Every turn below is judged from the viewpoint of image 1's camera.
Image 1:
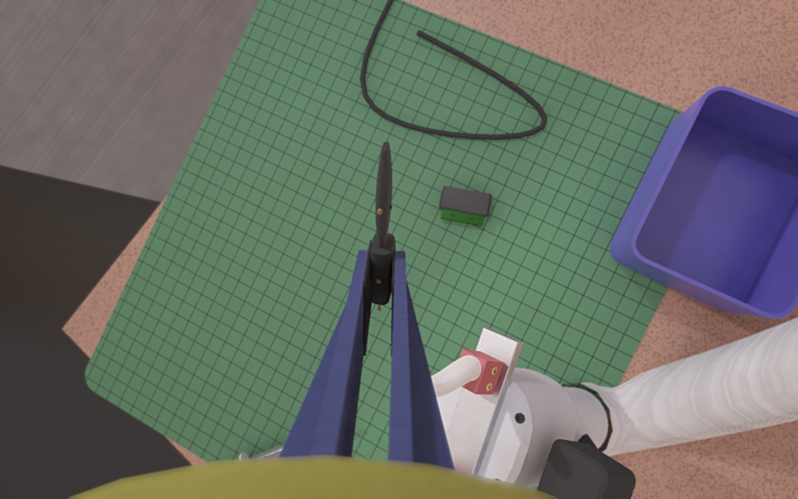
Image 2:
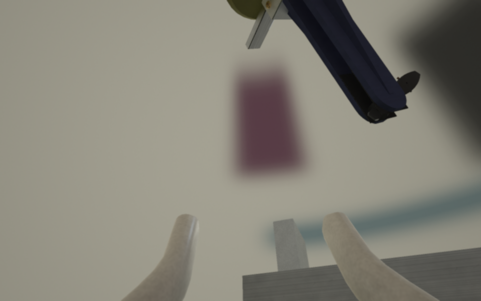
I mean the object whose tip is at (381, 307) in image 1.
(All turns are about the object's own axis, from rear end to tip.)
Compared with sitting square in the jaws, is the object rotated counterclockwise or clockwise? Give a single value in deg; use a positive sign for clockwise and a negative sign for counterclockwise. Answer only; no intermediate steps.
10

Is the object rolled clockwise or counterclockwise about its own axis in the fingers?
clockwise
